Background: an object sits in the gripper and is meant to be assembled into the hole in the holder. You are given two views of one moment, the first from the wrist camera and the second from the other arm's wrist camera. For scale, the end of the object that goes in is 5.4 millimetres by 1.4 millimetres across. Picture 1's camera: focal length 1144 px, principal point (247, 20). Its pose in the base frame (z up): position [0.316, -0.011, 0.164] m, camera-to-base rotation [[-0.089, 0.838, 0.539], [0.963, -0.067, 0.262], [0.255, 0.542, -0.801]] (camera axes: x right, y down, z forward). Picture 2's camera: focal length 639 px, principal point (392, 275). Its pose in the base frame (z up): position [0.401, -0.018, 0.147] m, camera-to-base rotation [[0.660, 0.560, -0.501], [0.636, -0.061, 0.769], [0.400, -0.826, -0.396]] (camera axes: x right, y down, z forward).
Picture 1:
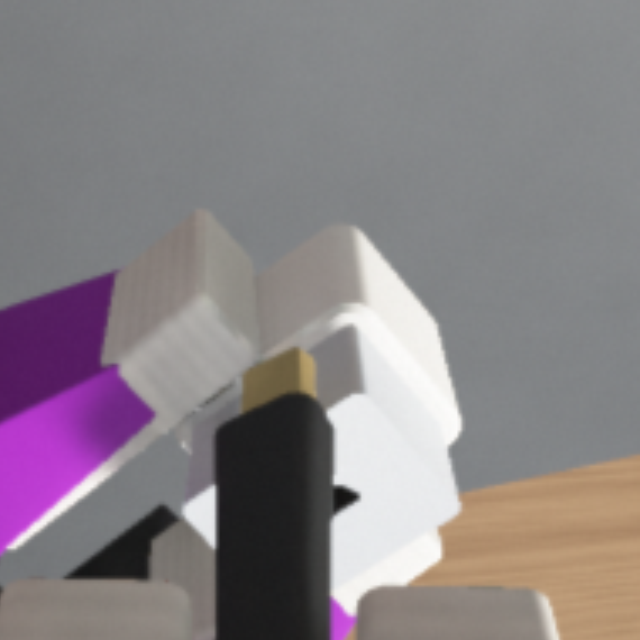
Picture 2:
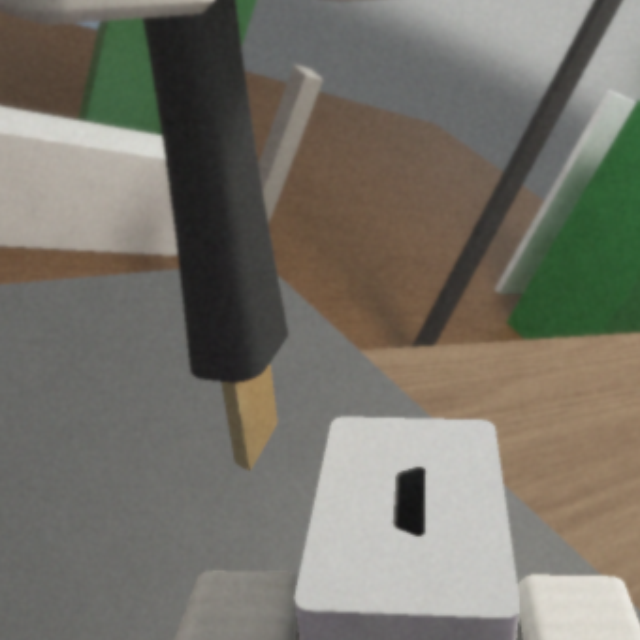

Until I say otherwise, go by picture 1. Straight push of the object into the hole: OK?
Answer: No. Roll the object 9 degrees counterclockwise, as seen from its tail end. Shift the object 2.9 mm right and 11.8 mm away from the camera. Then push it straight in.
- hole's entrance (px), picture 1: (321, 509)
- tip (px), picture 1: (274, 366)
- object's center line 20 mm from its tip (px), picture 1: (273, 579)
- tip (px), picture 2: (255, 445)
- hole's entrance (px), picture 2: (410, 499)
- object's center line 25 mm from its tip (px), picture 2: (203, 90)
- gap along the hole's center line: 0.2 mm
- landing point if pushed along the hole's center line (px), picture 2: (255, 447)
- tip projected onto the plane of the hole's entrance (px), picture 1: (274, 364)
